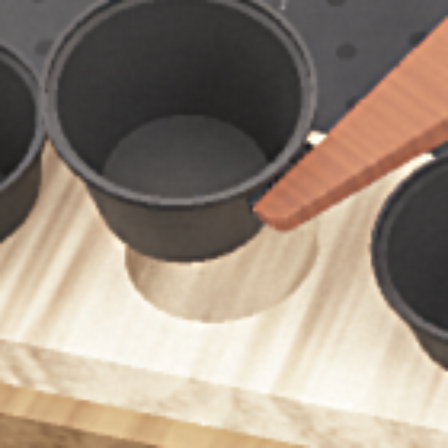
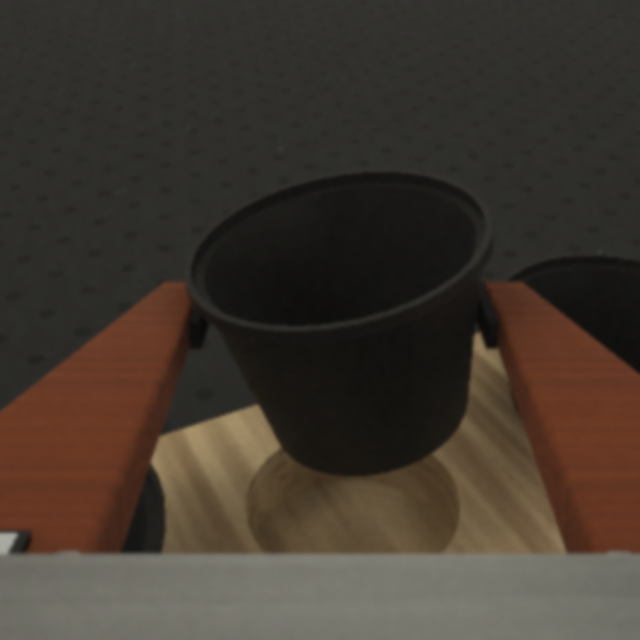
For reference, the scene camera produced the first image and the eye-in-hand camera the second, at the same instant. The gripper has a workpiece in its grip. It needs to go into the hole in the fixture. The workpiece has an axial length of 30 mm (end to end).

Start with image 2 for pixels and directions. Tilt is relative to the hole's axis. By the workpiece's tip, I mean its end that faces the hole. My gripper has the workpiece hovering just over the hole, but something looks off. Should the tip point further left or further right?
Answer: Further left.
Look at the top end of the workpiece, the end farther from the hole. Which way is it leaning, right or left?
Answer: Left
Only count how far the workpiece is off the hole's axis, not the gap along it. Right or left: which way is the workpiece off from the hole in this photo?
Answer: It's off to the right.
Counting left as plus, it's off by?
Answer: -2.6 mm
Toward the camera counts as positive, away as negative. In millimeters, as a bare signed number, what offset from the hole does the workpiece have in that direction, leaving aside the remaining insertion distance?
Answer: -2.7
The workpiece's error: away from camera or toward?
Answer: Away from the camera.
